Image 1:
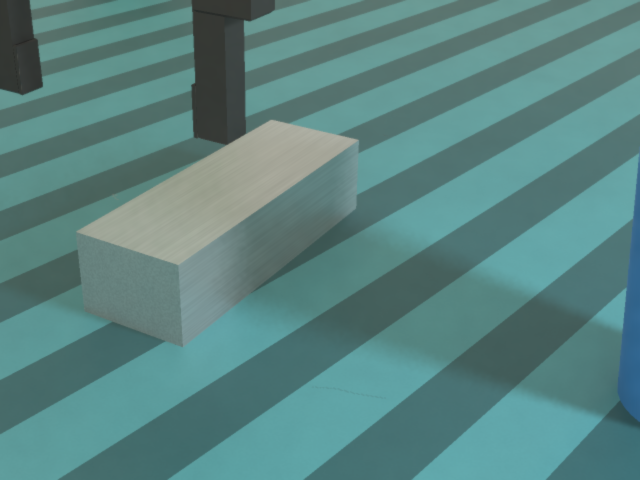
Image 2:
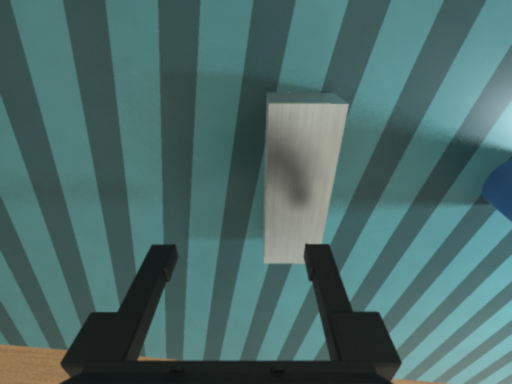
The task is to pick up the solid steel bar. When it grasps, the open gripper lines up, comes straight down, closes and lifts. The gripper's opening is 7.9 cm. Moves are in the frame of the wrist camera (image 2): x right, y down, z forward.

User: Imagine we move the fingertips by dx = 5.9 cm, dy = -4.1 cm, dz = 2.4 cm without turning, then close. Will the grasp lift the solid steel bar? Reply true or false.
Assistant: false
